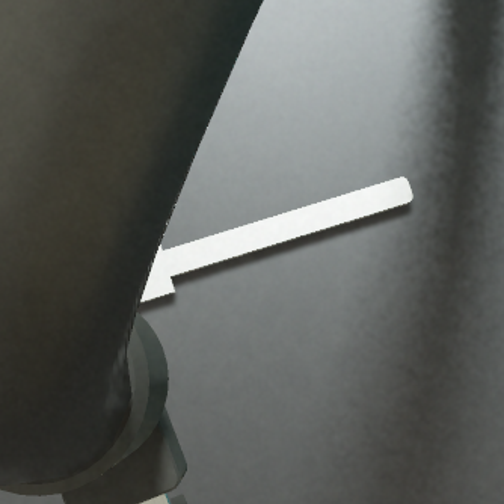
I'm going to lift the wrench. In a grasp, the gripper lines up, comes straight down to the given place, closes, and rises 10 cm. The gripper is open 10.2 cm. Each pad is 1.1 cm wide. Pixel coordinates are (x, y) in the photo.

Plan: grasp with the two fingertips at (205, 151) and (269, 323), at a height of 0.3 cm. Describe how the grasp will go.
It's held firmly, and lifts cleanly.
